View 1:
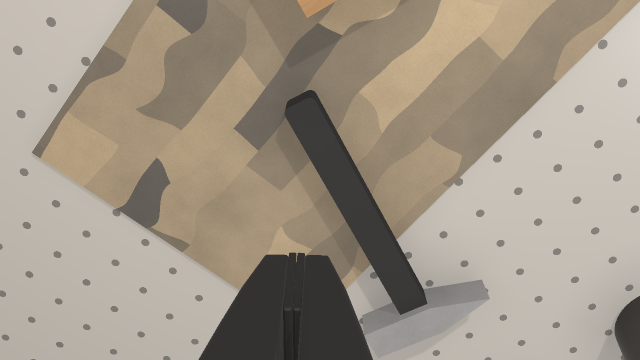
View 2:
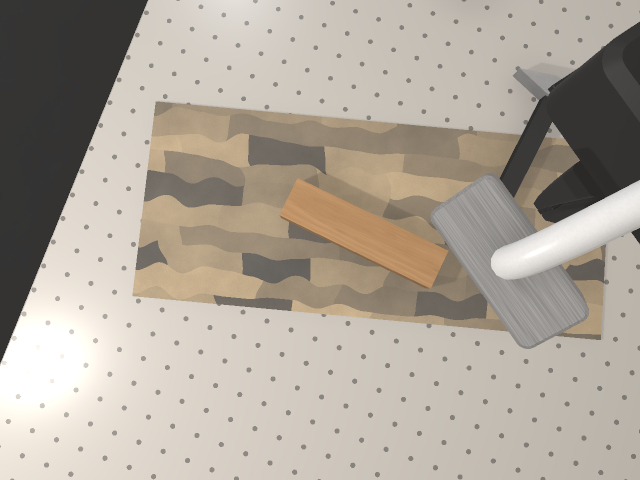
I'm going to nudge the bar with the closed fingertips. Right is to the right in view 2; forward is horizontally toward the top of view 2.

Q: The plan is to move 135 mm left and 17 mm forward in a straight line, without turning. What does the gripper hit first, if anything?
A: Nothing
